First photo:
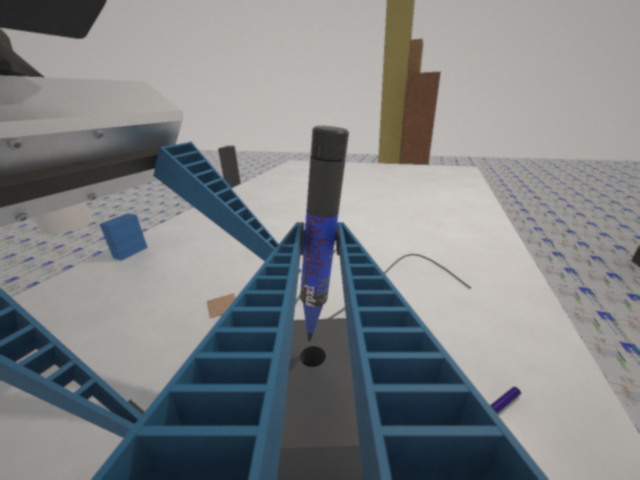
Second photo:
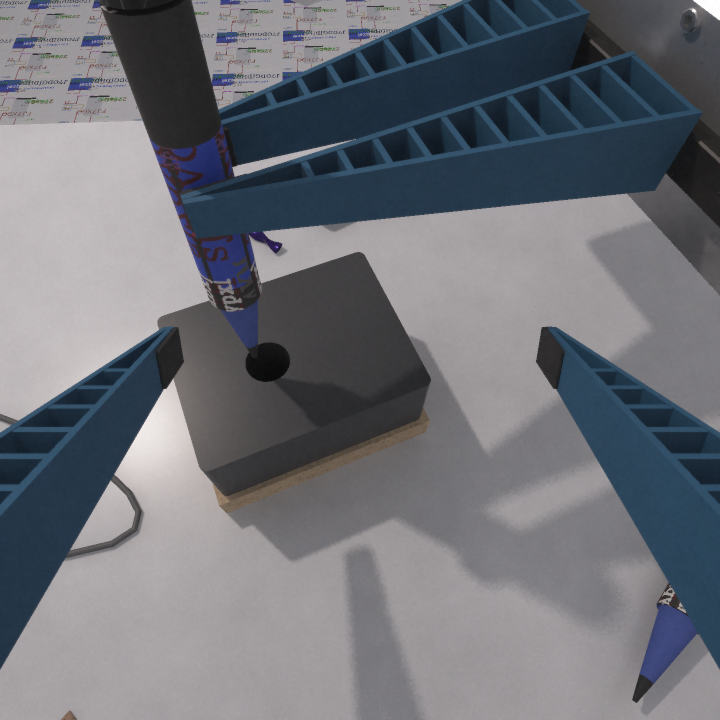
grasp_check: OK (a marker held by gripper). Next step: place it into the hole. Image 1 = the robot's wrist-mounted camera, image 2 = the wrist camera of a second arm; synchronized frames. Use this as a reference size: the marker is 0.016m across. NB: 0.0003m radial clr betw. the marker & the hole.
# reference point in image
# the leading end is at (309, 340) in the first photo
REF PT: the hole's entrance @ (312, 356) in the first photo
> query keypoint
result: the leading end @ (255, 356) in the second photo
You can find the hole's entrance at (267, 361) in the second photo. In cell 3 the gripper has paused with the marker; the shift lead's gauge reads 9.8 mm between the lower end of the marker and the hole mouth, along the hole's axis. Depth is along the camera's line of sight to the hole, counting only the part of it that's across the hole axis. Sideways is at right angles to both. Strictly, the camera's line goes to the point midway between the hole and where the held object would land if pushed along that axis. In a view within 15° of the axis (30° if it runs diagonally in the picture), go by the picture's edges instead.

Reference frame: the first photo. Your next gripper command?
Tilt the marker's rear end 7 degrees left, pivoting on its leading end. Move the marker 2 mm right and 4 mm closer to the camera. Then push it straight in.
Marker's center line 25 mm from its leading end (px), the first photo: (312, 309)
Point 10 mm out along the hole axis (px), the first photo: (312, 344)
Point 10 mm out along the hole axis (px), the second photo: (263, 348)
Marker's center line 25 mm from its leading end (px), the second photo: (241, 310)
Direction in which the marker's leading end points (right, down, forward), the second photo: [0.02, 0.57, 0.82]
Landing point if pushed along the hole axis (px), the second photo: (259, 369)
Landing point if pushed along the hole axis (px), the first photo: (310, 351)
